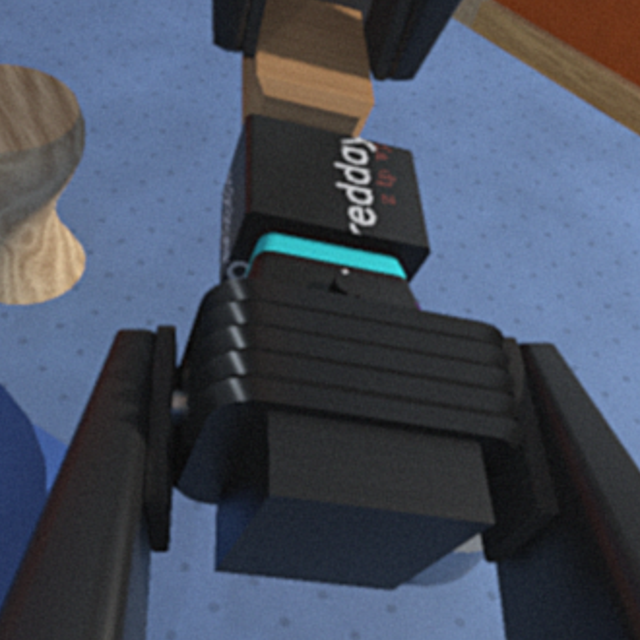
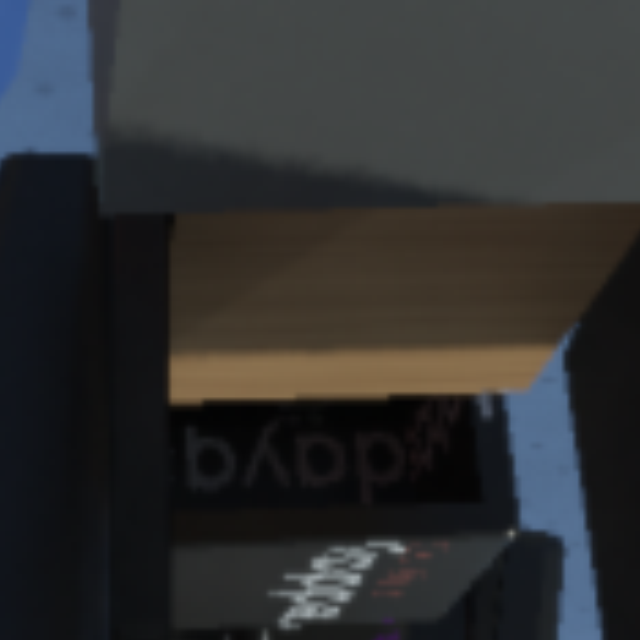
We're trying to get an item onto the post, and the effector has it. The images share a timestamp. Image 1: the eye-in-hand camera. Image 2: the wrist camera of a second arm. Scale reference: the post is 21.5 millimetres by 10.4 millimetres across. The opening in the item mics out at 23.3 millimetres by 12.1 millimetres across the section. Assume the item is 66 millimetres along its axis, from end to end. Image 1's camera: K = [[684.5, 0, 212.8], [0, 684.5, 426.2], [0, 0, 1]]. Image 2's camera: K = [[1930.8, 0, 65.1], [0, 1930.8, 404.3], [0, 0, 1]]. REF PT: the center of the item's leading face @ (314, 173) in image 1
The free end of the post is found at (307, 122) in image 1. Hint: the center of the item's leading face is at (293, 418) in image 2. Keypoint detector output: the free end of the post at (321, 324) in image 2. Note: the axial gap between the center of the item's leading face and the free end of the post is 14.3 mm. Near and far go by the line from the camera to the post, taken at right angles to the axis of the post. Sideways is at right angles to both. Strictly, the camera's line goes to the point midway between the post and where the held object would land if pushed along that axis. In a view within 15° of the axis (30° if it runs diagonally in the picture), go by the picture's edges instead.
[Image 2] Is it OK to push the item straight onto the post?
Yes. It's lined up and straight, so push it straight on.
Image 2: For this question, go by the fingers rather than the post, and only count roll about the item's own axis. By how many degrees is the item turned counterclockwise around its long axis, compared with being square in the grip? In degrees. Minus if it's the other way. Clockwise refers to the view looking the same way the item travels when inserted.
-12.1
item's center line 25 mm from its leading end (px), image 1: (322, 286)
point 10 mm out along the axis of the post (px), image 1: (309, 159)
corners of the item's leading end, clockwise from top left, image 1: (246, 110), (415, 150), (371, 227), (220, 196)
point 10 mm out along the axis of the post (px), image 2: (296, 385)
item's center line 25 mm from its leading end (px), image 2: (247, 528)
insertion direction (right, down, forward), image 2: [0.03, -0.34, -0.94]
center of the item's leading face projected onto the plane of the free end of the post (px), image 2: (328, 333)
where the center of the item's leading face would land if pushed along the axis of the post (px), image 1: (310, 120)
